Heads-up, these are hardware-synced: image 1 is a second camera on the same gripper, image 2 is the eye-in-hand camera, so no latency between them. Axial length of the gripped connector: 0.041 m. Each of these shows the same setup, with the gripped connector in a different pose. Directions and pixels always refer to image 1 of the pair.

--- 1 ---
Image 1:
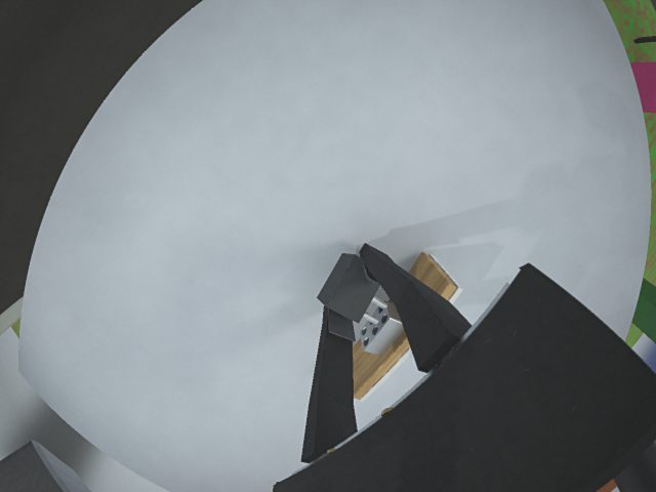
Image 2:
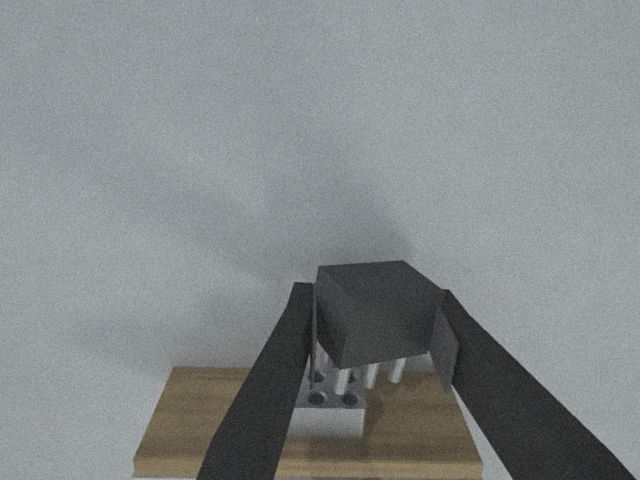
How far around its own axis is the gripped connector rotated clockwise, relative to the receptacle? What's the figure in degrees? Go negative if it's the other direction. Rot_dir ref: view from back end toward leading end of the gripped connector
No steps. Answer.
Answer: -25
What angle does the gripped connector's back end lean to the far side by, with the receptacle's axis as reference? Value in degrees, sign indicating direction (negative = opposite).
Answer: -4
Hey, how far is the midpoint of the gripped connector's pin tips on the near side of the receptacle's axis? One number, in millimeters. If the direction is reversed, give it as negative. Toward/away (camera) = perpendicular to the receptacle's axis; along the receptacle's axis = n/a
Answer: 4
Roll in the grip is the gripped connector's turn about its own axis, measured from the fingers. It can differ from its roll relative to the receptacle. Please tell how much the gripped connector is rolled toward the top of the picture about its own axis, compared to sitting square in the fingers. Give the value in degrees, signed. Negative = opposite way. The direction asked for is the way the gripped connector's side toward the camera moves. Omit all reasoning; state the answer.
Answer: 25
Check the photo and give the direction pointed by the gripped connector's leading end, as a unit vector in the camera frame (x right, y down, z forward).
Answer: [0.83, 0.51, 0.23]

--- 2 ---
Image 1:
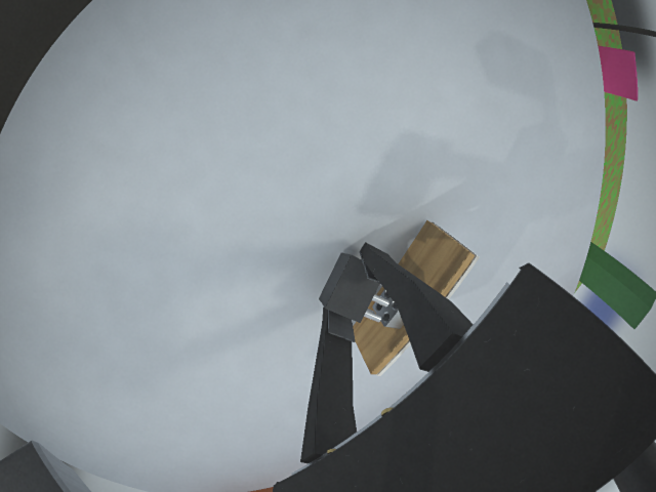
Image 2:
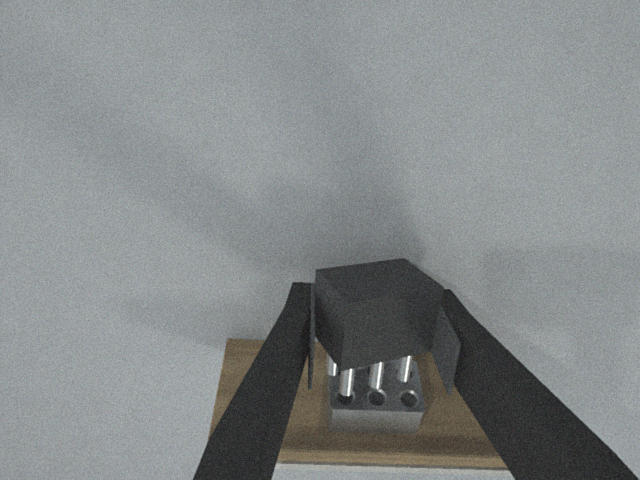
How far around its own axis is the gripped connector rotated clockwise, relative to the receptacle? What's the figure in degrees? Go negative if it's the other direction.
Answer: -22
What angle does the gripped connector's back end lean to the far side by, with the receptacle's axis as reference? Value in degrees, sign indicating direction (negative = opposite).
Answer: 15
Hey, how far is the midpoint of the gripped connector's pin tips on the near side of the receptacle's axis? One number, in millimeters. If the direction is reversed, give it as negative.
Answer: -2
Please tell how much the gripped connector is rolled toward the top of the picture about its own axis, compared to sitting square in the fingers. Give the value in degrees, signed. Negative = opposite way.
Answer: 22
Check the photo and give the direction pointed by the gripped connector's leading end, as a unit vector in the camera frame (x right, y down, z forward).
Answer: [0.88, 0.44, 0.19]

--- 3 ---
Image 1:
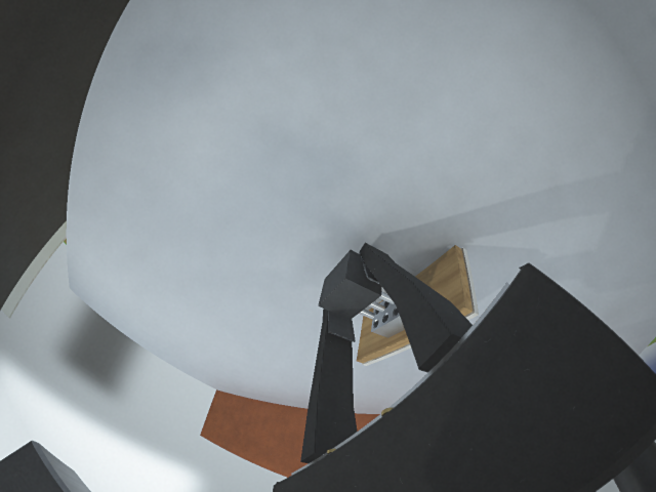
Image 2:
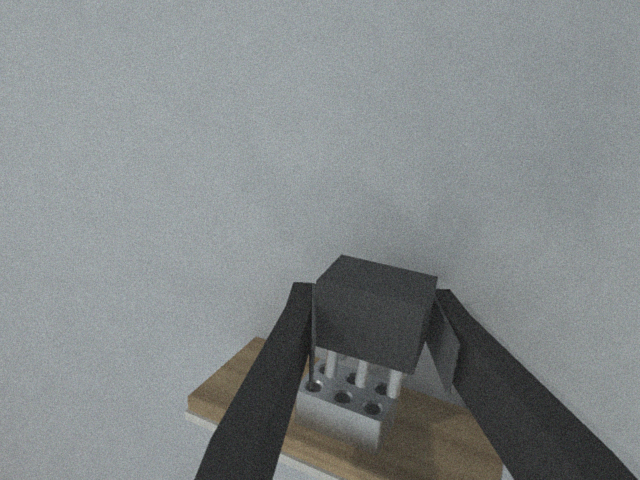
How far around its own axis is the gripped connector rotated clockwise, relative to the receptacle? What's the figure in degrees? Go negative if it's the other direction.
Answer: -4
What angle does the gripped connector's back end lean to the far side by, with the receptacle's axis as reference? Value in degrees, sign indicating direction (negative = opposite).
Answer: -1
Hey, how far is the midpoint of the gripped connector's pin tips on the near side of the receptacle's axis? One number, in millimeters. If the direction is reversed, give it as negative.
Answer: 3
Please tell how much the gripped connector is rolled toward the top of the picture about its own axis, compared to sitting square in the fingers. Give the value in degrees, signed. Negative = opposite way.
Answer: -23
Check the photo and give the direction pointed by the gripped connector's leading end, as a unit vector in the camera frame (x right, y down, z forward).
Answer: [0.87, 0.45, 0.20]

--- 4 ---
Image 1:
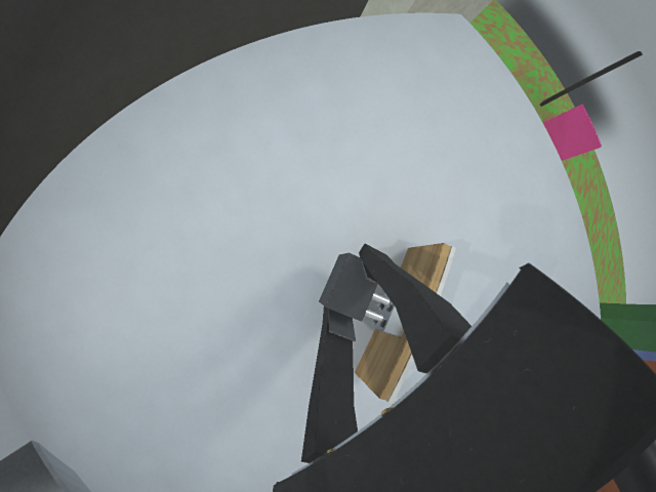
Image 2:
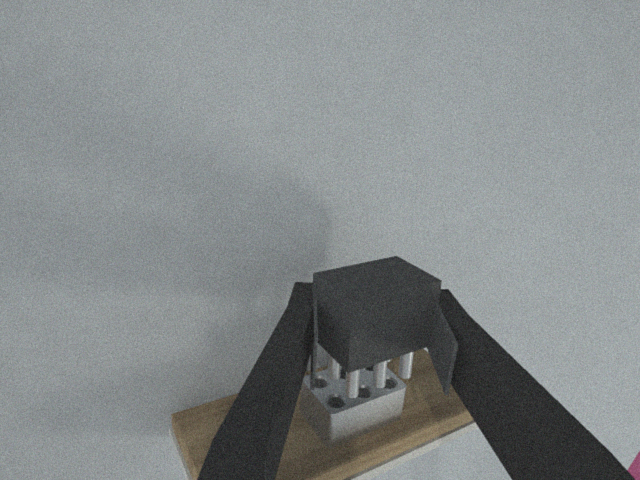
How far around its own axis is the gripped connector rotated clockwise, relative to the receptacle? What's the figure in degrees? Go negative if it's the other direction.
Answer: 1
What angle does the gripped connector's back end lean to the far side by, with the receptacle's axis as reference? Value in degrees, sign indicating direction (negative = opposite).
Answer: 2
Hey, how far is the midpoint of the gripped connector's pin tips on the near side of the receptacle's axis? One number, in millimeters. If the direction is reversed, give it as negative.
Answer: 5
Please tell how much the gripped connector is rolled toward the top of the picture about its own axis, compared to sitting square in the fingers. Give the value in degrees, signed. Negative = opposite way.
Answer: 29
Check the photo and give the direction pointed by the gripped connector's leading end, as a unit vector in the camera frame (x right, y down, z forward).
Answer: [0.89, 0.42, 0.16]

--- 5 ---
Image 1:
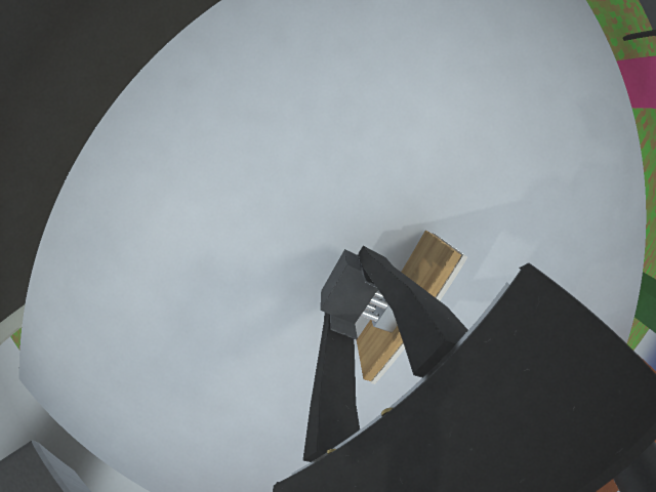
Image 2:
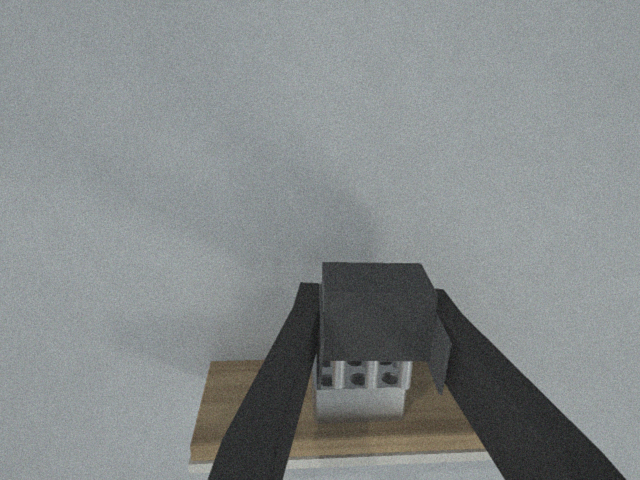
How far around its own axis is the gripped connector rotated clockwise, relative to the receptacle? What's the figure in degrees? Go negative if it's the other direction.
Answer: 3
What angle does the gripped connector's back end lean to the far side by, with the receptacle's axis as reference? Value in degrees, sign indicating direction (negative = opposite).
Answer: 0
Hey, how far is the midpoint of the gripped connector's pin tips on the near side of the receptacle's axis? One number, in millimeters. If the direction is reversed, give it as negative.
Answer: 8
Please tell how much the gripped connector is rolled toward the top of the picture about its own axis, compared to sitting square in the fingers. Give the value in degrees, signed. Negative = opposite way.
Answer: 0
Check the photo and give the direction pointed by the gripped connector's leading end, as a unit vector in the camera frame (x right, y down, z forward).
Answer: [0.89, 0.42, 0.16]
